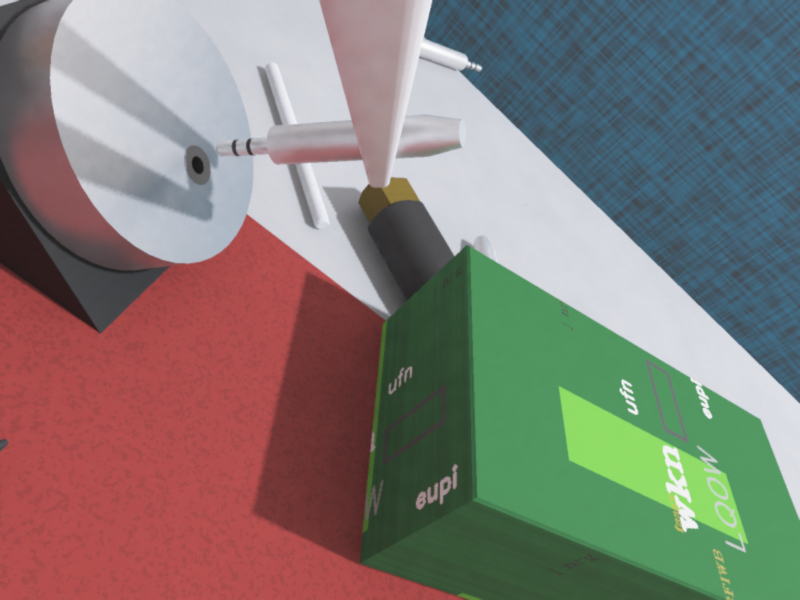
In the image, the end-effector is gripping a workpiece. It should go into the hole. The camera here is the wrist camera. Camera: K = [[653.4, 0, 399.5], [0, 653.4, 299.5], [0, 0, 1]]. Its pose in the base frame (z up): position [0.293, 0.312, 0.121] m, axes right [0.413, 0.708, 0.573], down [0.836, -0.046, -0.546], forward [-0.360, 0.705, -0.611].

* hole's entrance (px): [197, 165]
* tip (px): [219, 148]
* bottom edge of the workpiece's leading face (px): [220, 154]
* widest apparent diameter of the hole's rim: 19 px
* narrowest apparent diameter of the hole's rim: 11 px
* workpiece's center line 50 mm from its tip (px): [443, 134]
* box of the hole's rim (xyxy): [191, 156, 203, 174]
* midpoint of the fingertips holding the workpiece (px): [380, 150]
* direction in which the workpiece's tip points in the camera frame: [-0.94, -0.02, 0.34]
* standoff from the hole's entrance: 6 mm
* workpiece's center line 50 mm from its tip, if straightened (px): [437, 103]
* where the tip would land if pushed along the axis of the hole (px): [197, 153]
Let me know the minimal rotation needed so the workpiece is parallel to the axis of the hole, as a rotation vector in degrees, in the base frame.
[4, -6, 0]
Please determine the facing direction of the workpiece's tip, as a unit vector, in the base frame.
[-0.53, -0.43, -0.73]
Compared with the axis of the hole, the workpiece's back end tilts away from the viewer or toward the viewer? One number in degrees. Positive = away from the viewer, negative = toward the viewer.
1
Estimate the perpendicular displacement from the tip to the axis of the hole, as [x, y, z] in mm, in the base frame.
[2.3, -0.2, -1.2]
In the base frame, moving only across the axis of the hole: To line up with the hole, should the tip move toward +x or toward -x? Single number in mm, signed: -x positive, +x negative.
-2
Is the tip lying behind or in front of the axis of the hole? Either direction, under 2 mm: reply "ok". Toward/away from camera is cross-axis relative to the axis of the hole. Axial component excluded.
ok
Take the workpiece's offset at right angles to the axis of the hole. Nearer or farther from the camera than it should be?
farther
